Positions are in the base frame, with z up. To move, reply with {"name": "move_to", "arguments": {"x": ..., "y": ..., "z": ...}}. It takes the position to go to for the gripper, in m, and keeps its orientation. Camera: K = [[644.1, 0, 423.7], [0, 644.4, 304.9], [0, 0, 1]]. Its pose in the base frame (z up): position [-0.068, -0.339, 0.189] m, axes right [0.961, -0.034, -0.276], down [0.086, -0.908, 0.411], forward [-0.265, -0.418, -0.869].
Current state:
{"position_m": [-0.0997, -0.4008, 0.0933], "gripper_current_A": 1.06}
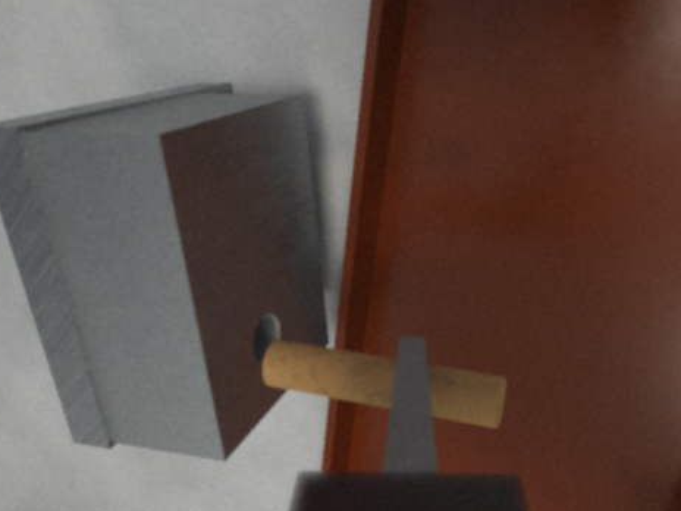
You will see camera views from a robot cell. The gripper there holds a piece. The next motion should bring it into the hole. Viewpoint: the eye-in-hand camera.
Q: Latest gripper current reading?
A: 1.06 A

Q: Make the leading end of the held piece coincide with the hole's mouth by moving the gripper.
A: {"name": "move_to", "arguments": {"x": -0.1083, "y": -0.4031, "z": 0.0811}}
